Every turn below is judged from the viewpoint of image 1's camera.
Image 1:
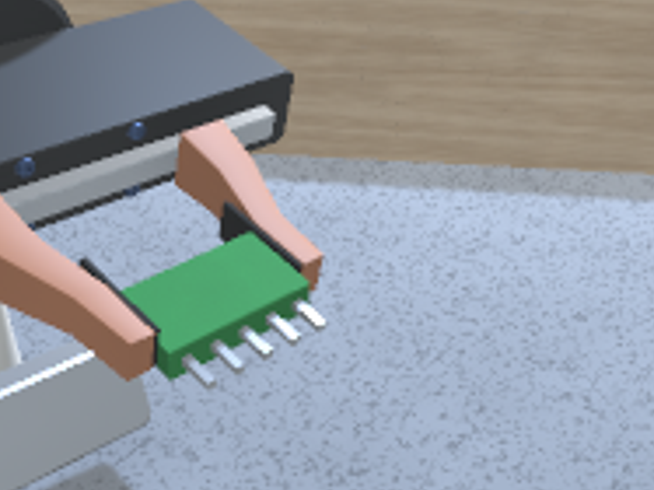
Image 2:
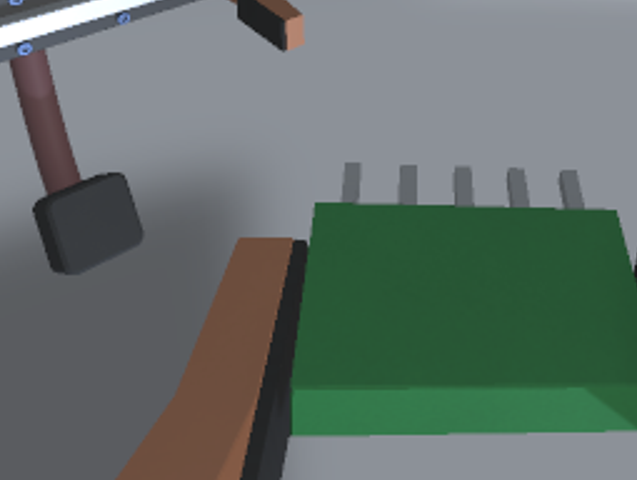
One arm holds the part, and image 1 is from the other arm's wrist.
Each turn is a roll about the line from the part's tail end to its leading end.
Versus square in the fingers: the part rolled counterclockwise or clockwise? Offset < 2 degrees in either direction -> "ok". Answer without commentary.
Counterclockwise
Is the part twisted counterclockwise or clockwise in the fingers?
Counterclockwise
